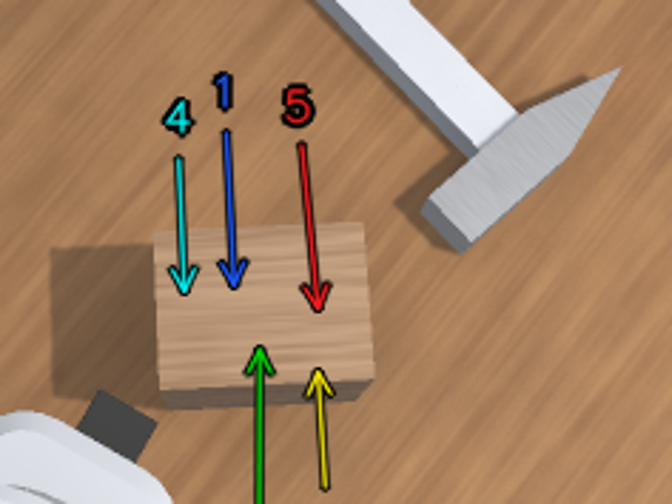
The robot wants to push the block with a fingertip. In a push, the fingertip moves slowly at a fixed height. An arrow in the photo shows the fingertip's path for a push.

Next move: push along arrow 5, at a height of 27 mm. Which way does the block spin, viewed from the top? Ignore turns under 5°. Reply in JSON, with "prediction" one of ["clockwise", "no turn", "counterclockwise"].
{"prediction": "clockwise"}
